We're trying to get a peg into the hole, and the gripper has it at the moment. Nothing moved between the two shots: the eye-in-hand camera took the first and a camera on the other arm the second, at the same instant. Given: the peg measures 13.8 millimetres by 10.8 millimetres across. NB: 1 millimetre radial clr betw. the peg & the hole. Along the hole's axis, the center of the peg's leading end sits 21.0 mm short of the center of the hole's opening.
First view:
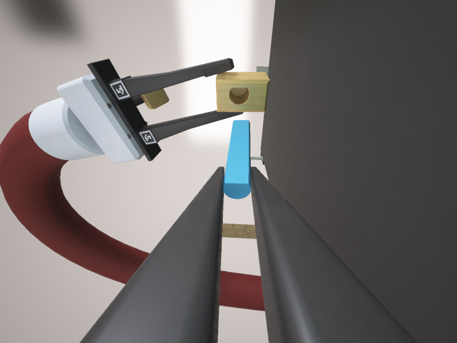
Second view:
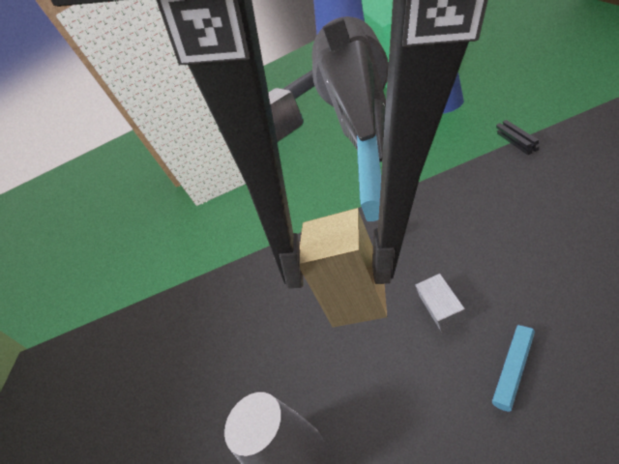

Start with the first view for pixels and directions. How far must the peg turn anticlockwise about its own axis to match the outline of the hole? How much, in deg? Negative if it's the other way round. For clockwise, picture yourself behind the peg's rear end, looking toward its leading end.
-1.9
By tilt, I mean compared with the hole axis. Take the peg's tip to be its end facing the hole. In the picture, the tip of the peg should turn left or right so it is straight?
left
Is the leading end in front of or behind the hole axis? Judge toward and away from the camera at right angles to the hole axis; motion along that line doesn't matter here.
Behind
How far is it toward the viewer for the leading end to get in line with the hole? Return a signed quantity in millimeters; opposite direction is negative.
16
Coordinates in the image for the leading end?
x=241, y=124
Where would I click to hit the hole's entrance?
x=239, y=94
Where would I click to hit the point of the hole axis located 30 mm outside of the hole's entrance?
x=240, y=108
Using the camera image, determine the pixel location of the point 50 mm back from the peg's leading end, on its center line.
x=238, y=163
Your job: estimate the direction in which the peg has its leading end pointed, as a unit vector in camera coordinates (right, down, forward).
[0.06, -0.63, 0.77]
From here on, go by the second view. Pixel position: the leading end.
x=371, y=211
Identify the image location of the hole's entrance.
x=339, y=244
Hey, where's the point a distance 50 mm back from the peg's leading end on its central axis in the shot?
x=366, y=156
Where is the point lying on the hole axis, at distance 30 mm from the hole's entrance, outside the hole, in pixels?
x=340, y=207
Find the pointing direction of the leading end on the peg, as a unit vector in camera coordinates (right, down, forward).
[-0.05, 0.68, -0.73]
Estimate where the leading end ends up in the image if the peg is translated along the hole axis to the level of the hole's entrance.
x=372, y=238
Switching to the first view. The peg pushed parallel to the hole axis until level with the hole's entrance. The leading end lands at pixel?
x=240, y=114
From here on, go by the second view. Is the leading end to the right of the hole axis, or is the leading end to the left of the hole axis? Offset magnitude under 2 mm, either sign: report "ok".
Right
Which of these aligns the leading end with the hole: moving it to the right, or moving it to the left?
Left
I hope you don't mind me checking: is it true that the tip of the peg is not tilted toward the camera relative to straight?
Yes
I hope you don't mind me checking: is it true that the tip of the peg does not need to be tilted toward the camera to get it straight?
No
